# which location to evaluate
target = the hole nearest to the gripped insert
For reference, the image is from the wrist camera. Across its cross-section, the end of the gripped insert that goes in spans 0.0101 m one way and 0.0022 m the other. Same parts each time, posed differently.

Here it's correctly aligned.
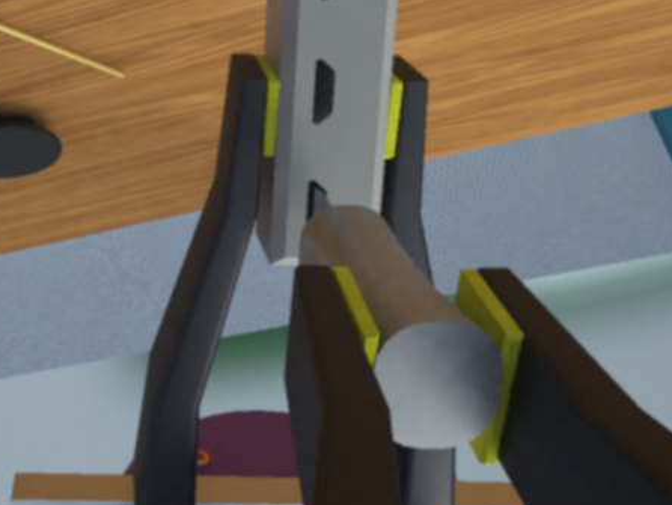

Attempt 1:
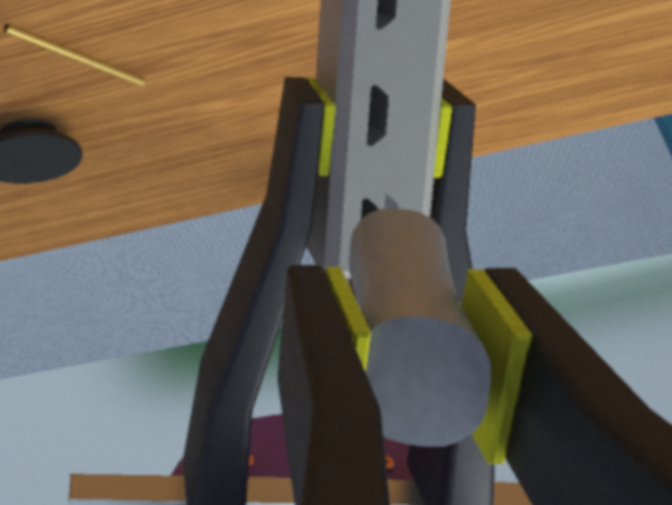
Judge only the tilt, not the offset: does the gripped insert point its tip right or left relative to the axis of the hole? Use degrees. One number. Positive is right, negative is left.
14

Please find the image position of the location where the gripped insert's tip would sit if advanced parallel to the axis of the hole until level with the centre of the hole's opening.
(370, 200)

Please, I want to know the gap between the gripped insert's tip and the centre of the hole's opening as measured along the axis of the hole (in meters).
0.0120 m
